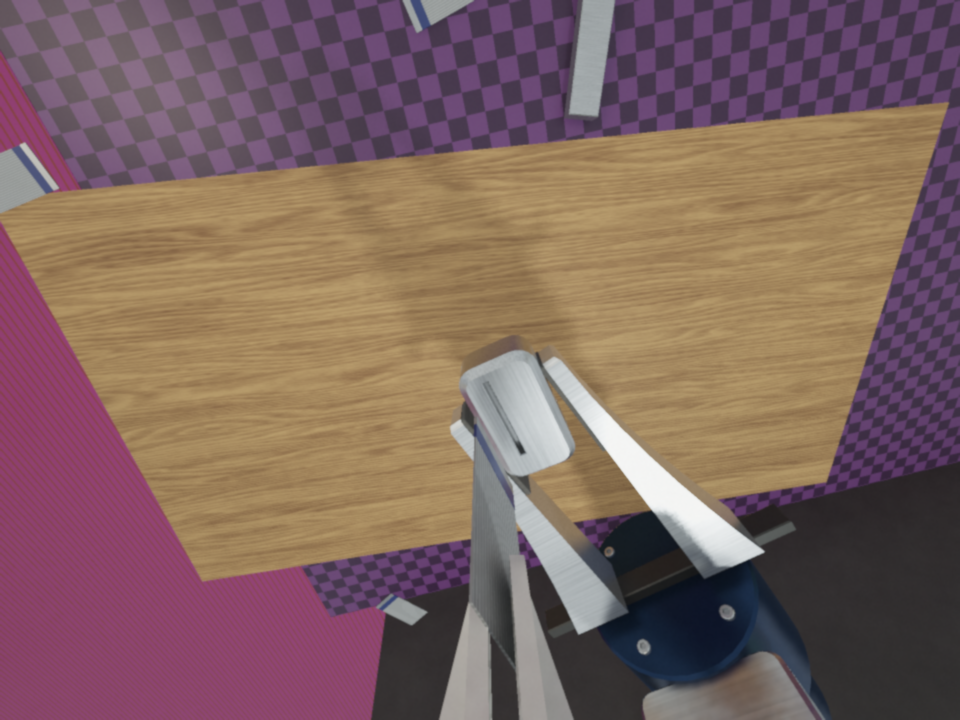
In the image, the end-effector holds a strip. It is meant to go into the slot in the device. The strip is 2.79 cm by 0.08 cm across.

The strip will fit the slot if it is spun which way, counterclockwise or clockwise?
counterclockwise

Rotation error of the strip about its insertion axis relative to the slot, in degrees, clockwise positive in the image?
+2

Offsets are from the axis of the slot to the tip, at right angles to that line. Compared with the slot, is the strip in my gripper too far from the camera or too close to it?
It's too far from the camera.

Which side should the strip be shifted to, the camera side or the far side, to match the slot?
The camera side, 6 mm.

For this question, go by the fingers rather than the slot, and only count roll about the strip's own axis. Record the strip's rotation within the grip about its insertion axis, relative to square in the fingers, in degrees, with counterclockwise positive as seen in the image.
+21°

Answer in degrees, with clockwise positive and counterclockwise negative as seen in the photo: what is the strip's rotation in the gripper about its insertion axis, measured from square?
-21°

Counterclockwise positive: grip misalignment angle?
+21°

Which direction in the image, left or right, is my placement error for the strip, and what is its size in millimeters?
Left, 4 mm

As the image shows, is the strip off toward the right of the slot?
No
